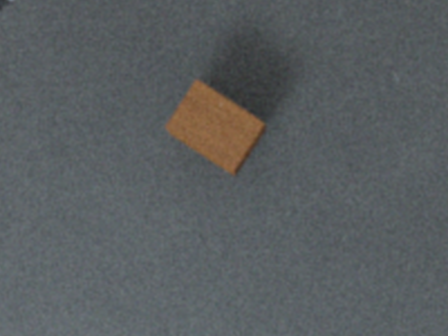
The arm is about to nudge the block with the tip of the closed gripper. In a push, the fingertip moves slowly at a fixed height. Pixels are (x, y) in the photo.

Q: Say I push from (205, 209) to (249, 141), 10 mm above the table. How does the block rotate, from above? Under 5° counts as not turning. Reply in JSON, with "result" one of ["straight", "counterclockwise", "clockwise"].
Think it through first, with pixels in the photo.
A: In the photo, it goes mostly up.
The center of mass is at (216, 128).
The push's line passes right of the center of mass.
Pushing up, right of the center of mass, turns it counterclockwise.
Answer: {"result": "counterclockwise"}
